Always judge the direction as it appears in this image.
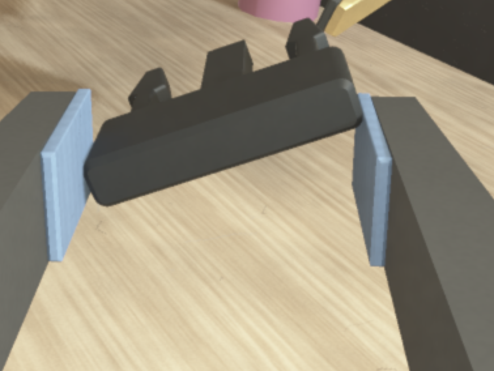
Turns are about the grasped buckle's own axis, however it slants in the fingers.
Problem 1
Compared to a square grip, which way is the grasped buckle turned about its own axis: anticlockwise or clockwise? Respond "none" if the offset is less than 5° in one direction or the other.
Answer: Anticlockwise
